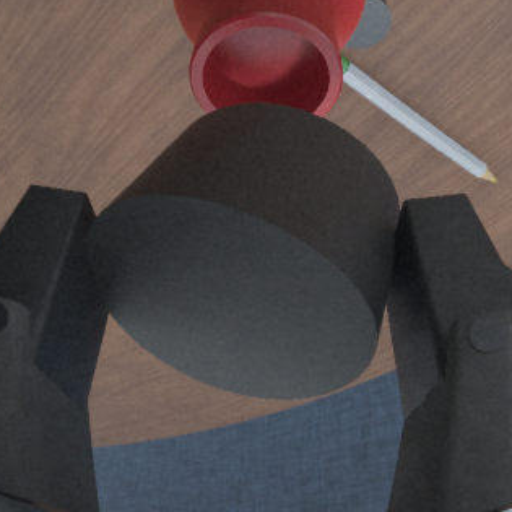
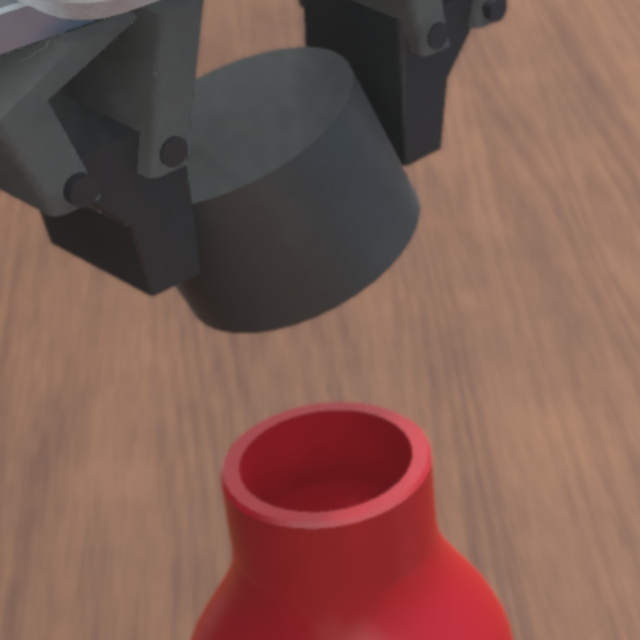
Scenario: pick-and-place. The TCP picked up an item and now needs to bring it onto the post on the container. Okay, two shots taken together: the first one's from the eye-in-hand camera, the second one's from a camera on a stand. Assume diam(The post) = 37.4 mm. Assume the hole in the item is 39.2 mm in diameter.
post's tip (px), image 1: (265, 81)
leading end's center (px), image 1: (277, 208)
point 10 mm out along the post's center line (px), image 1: (264, 107)
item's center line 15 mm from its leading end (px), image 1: (247, 264)
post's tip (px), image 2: (326, 458)
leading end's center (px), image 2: (305, 249)
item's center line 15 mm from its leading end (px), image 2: (263, 179)
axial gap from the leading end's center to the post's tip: 41.7 mm
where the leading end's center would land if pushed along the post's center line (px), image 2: (328, 446)
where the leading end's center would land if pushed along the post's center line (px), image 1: (277, 73)
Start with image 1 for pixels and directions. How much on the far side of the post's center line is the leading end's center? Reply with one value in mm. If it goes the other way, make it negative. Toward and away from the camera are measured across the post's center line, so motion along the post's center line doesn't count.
-2.5
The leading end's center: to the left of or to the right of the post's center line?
right
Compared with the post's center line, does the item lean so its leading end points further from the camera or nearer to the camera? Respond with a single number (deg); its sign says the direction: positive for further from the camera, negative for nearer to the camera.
+11.1
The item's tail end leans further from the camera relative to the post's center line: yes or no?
no
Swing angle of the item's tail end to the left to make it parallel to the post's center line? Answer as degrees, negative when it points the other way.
-17.4
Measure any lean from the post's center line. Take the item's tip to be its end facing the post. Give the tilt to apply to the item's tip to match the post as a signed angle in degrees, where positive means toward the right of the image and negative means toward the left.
-17.4°
